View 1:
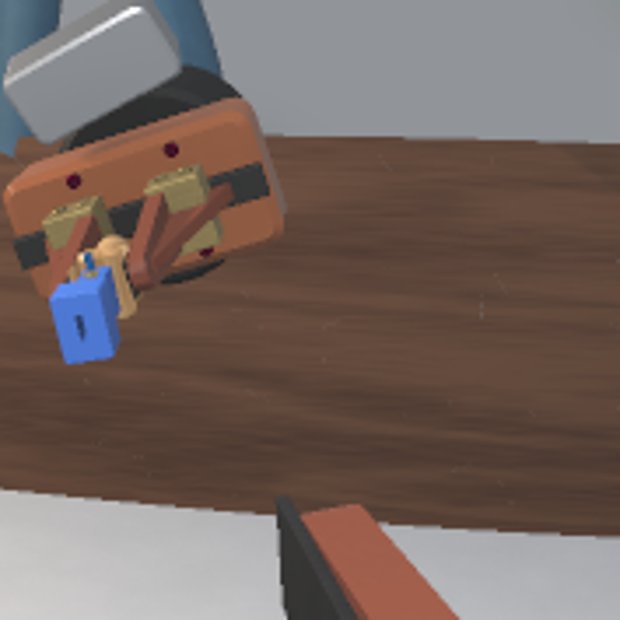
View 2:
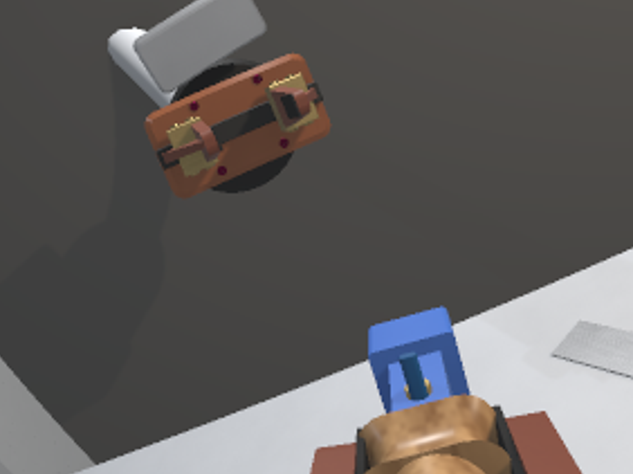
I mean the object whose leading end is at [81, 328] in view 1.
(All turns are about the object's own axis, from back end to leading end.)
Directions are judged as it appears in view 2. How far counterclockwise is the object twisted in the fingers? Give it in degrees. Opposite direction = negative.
+7

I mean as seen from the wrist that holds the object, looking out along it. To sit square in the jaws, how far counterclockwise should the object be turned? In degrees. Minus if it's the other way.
-7

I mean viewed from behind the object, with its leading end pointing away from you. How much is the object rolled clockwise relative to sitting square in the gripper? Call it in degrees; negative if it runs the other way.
-7
